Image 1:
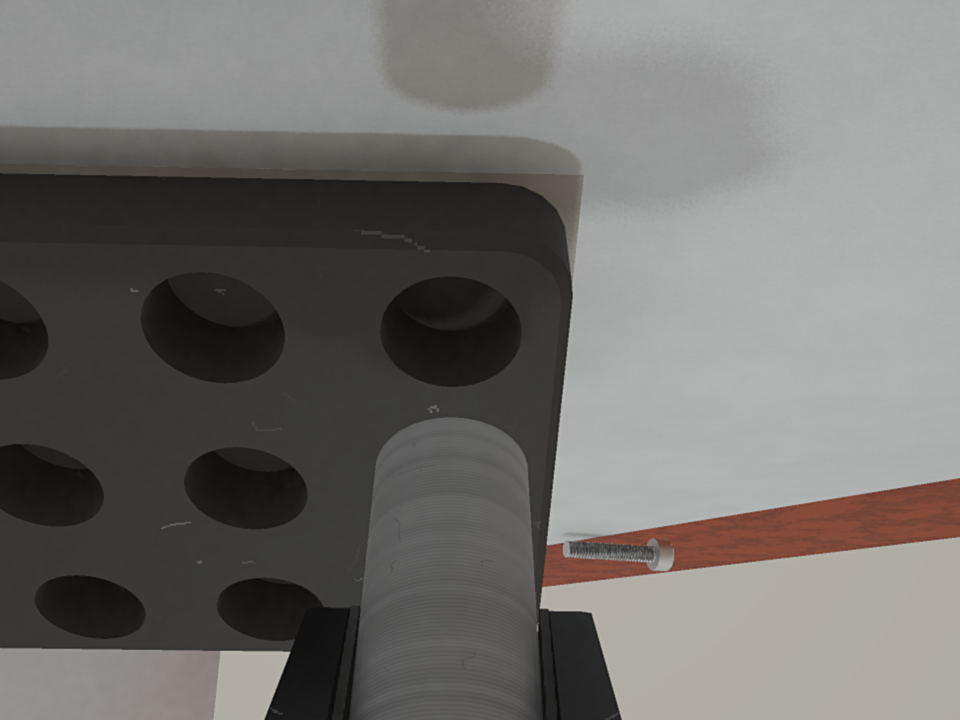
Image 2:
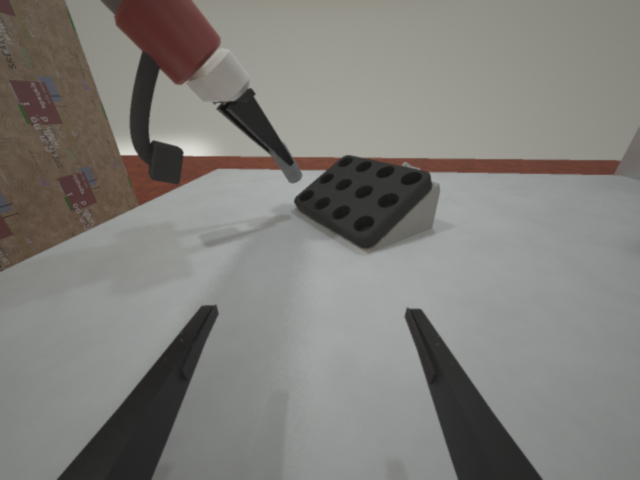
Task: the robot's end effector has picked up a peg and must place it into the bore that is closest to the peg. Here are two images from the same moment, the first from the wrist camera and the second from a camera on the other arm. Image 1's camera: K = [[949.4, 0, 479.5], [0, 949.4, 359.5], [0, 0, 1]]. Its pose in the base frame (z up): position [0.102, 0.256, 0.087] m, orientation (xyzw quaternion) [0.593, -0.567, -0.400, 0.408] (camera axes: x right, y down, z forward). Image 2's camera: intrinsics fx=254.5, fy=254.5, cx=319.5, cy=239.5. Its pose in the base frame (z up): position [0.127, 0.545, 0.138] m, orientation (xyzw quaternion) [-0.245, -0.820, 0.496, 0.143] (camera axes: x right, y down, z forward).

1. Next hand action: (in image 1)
Move the peg 0.8 mm left. Then slide it straight in.
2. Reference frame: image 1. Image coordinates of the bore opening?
(451, 334)
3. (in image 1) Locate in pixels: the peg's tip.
(451, 461)
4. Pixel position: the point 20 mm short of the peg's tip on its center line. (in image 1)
(449, 583)
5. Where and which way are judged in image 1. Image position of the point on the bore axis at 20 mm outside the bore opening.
(447, 422)
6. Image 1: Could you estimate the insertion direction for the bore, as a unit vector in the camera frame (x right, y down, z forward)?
[0.00, -0.65, 0.76]
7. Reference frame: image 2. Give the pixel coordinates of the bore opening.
(306, 195)
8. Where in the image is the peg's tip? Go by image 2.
(296, 179)
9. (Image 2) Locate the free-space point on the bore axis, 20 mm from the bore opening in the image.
(299, 184)
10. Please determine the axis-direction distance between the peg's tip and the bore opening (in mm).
28.0
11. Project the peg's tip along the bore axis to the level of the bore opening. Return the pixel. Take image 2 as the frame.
(306, 195)
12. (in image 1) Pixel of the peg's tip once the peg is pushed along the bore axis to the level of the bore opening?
(456, 332)
